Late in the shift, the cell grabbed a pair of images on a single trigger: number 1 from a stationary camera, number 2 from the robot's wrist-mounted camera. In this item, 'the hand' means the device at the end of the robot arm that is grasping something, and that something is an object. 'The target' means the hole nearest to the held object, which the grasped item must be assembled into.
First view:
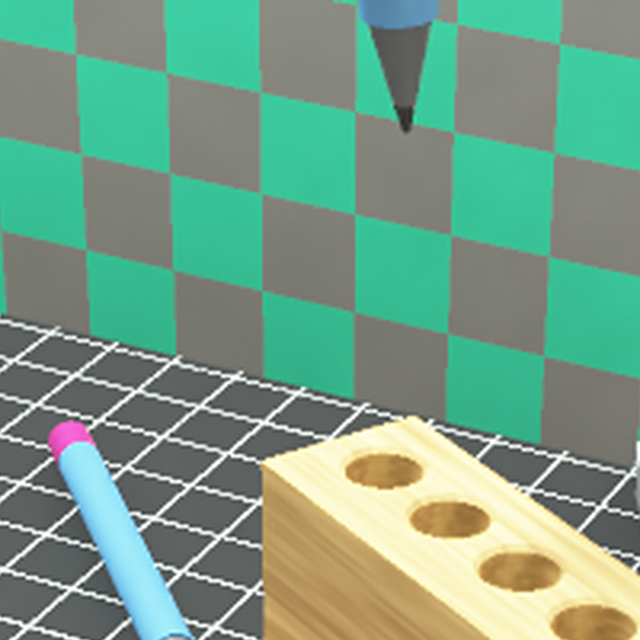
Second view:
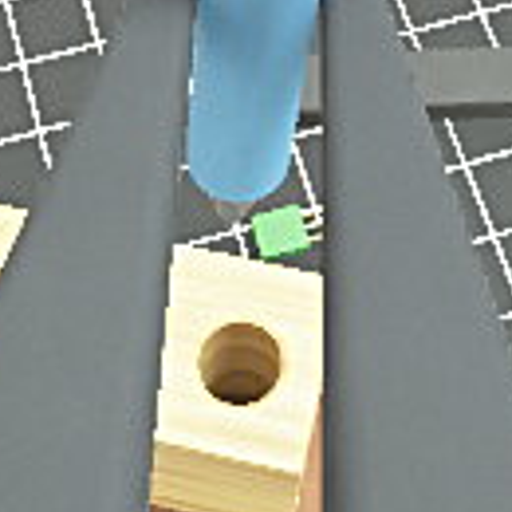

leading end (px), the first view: (406,131)
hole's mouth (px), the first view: (384,467)
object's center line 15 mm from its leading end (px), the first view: (400,36)
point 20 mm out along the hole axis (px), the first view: (386,356)
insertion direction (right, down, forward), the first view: [-0.02, 0.80, 0.60]
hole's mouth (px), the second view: (240,361)
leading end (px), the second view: (229,225)
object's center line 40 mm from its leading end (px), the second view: (250,59)
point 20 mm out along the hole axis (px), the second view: (242,316)
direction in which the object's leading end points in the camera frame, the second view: [-0.11, 0.60, 0.79]
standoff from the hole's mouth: 58.0 mm
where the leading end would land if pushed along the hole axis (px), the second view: (226,370)
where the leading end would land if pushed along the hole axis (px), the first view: (400,468)
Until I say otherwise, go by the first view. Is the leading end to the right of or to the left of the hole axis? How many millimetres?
right, 2.6 mm
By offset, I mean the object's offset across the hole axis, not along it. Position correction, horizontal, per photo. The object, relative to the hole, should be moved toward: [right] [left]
Left
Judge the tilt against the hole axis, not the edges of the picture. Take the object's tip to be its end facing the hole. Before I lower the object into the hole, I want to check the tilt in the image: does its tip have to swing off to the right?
No
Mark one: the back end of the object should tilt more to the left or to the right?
right
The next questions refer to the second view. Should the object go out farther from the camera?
Yes
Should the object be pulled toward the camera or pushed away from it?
pushed
